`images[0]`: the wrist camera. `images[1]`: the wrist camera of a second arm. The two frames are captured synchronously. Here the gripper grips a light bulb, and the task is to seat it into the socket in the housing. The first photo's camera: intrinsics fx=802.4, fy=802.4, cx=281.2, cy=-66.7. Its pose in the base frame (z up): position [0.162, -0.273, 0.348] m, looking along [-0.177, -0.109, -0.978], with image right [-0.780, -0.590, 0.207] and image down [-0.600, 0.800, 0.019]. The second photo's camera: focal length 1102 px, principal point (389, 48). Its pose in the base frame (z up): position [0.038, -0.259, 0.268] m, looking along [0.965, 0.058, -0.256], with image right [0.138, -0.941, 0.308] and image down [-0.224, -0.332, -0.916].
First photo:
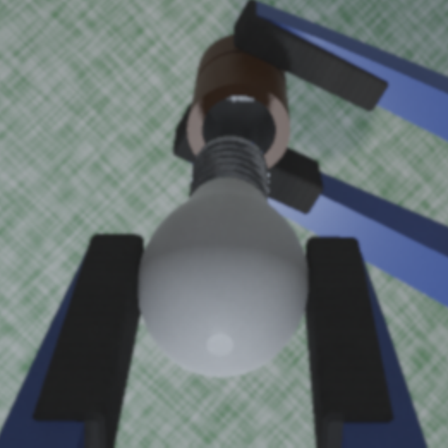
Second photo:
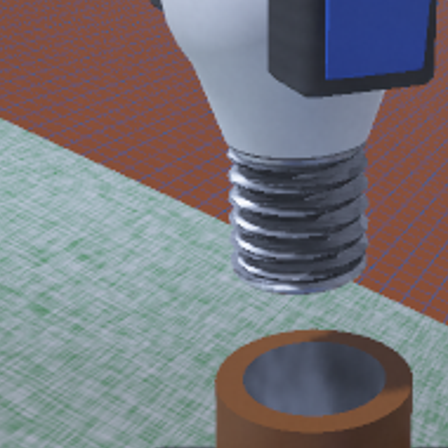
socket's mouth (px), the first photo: (239, 130)
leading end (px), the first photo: (230, 168)
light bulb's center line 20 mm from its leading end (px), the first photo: (225, 252)
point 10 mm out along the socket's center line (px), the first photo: (237, 161)
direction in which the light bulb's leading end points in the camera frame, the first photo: [-0.03, -0.28, 0.96]
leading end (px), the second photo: (300, 266)
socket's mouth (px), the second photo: (314, 376)
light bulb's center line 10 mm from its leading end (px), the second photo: (297, 156)
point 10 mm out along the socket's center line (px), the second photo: (315, 271)
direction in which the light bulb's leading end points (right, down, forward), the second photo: [0.00, 0.97, 0.24]
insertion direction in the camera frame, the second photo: [-0.03, 0.97, 0.23]
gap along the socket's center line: 10.2 mm
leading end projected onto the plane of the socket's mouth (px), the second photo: (299, 373)
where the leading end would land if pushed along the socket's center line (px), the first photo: (232, 135)
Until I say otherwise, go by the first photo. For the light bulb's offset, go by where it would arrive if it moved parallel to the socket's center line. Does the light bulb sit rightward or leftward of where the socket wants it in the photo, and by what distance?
Leftward, 1.1 mm
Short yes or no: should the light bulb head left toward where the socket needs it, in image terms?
No
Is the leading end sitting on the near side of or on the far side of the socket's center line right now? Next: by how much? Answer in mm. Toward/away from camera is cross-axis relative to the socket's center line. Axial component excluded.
1.0 mm to the far side
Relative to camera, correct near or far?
Near
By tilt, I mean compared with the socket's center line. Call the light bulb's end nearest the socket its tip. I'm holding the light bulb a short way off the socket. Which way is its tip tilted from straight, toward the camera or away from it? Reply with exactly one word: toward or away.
toward
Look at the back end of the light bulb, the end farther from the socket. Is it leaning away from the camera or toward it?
Away
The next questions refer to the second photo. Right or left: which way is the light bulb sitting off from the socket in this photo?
left
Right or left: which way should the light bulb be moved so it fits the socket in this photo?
right
